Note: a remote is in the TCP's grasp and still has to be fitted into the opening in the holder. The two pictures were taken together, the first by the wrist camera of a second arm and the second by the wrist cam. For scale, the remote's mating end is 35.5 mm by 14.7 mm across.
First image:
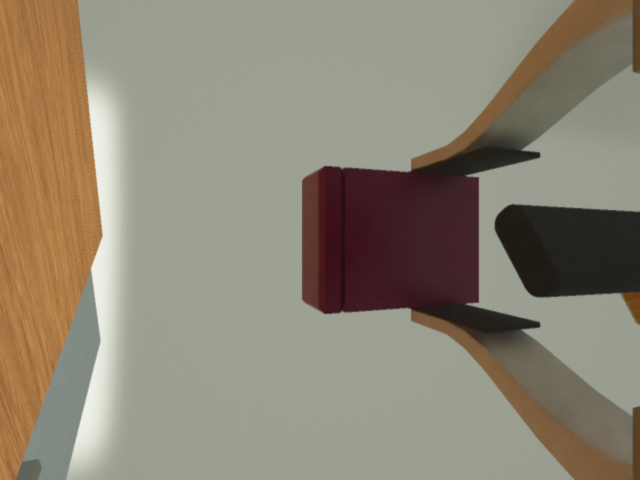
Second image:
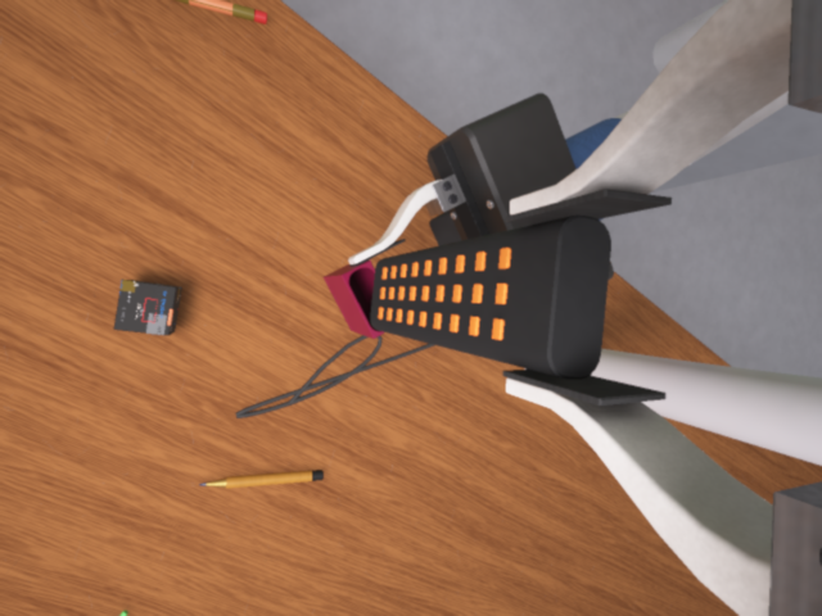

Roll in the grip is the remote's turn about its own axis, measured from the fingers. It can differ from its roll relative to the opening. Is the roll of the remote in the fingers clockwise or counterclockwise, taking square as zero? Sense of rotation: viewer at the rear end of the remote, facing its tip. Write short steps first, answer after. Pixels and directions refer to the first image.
Across its tip, its midline runs from (501, 211) to (547, 292)
Square in the fingers, that would run from (504, 208) to (543, 294)
So it's rolled about 5° clockwise
=> Clockwise
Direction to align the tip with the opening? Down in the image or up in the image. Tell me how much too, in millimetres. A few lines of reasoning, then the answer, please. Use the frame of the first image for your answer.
Tip at (522, 249), opening at (459, 239)
Gap along the axis ≈ 27.5 mm
Pushed straight in, it lands at (460, 249)
Its miss has a component of 9.8 px down in the image
Scale that way ≈ 3.01 px/mm
Offset = 9.8 / 3.01 = 3.3 mm
=> Up, 3.3 mm
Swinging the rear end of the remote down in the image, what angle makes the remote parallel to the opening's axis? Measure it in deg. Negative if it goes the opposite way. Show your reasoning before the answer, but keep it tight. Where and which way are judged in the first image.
Tip at (522, 249)
50 mm back along its center line: (616, 249)
If it were straight, that would be at (615, 248)
The difference has a component of 1.4 px down in the image
At about 2.47 px/mm, that's 1.4 / 2.47 = 0.6 mm
Its rear end leans asin(0.6 / 50) = 1° that way, so its tip points up in the image
=> -1
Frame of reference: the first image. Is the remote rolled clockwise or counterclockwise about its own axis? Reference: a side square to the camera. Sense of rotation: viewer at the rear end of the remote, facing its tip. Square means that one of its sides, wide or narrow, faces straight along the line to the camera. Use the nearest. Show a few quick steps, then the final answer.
Across its tip, its midline runs from (501, 211) to (547, 292)
Square to the camera, that would run from (522, 201) to (523, 297)
So it's rolled about 32° clockwise
=> Clockwise
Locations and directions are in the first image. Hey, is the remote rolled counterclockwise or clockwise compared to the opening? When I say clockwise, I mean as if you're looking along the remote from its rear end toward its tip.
Clockwise
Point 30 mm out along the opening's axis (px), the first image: (526, 239)
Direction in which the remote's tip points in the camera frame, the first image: [-0.94, -0.01, -0.33]
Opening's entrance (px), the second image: (372, 299)
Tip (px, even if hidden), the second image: (386, 294)
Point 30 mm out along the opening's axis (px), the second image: (390, 301)
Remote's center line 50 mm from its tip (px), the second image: (428, 295)
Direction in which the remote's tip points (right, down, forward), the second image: [-0.37, -0.03, 0.93]
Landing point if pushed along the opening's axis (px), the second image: (370, 294)
